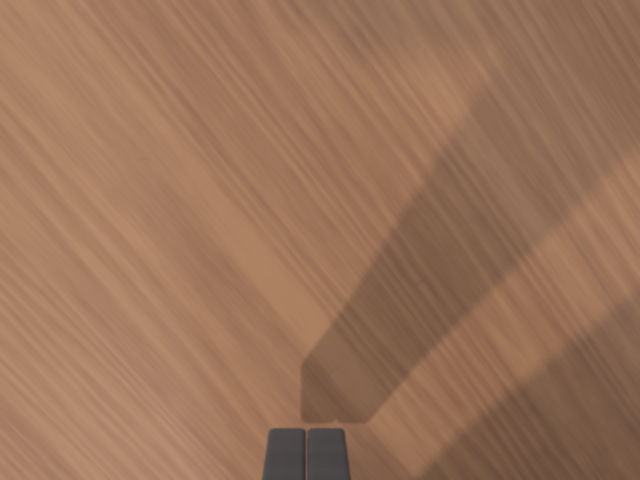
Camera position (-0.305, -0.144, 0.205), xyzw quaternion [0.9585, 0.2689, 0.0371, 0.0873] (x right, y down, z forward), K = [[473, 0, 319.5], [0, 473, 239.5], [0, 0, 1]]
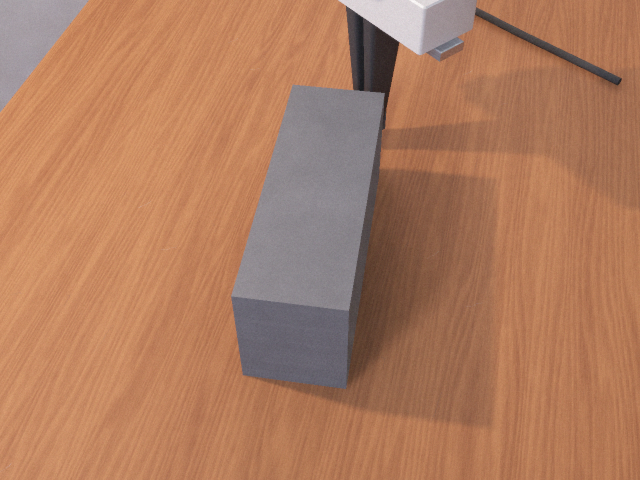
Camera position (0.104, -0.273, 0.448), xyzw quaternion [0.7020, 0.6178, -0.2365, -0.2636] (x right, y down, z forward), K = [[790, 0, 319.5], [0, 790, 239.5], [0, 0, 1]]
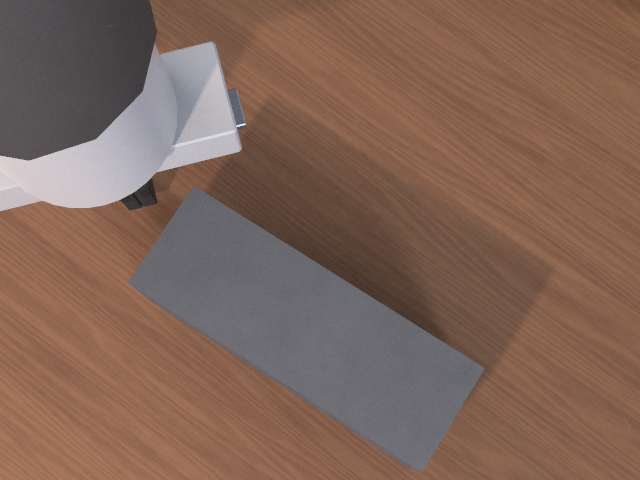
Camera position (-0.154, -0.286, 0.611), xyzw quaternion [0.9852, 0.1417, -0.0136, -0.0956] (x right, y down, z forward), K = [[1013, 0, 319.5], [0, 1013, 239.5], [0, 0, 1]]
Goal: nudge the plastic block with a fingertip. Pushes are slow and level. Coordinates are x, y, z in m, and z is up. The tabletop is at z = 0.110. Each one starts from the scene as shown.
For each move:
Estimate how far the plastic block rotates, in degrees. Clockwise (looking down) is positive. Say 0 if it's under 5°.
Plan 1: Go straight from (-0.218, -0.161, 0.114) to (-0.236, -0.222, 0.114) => -21
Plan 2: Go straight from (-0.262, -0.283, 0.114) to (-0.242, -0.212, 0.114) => 26
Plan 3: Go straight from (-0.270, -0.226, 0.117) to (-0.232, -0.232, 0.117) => 0
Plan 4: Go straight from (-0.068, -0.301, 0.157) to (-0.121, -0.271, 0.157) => 0
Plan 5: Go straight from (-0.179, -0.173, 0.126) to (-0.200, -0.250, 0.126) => -36
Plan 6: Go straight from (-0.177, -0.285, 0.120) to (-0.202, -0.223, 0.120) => 29
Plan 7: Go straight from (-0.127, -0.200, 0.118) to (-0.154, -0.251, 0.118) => 27
